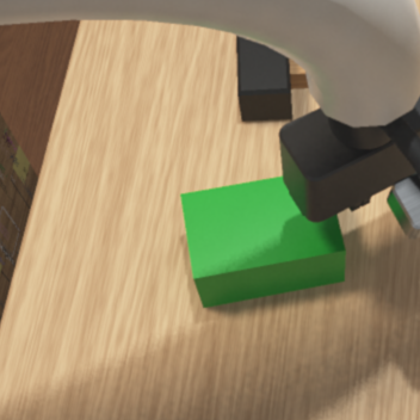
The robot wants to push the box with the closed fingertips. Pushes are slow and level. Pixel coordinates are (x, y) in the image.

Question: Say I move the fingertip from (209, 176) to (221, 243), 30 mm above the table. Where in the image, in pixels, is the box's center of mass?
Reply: (264, 238)

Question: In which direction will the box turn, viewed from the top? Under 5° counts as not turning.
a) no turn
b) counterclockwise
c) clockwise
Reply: b
